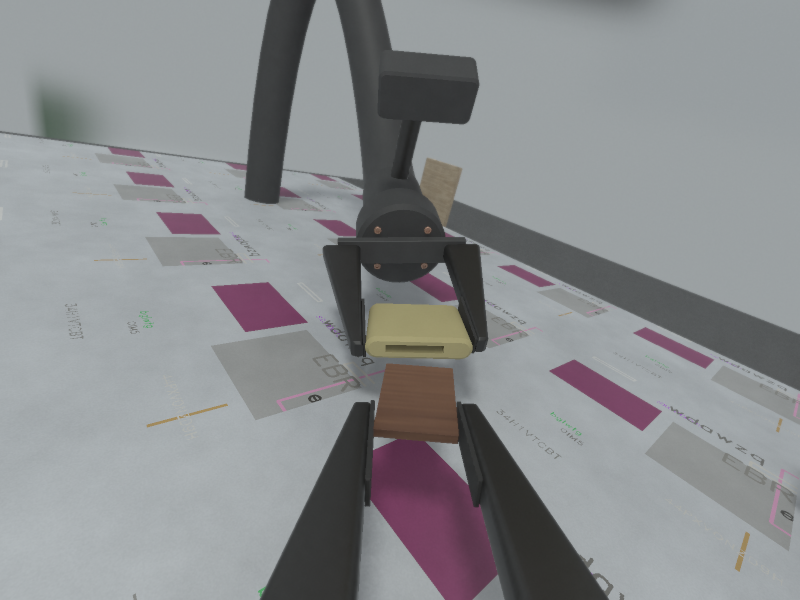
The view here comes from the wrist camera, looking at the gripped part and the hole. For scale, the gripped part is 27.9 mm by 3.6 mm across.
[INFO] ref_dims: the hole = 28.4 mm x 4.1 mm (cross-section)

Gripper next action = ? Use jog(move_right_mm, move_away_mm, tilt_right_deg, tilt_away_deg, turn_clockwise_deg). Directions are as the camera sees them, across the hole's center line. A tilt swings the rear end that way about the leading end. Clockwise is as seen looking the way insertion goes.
jog(-0.9, 4.0, 6, 1, 0)
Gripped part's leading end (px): (419, 369)
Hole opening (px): (414, 349)
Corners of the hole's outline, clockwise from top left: (385, 344), (443, 346), (443, 353), (385, 352)
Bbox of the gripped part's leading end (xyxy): [386, 362, 452, 375]
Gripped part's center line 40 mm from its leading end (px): (415, 435)
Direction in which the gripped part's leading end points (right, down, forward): [0.08, -0.38, 0.92]
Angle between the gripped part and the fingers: 6°
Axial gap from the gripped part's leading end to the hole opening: 24.4 mm
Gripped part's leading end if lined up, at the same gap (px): (418, 377)
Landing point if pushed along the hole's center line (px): (415, 341)
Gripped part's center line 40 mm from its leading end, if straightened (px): (427, 435)
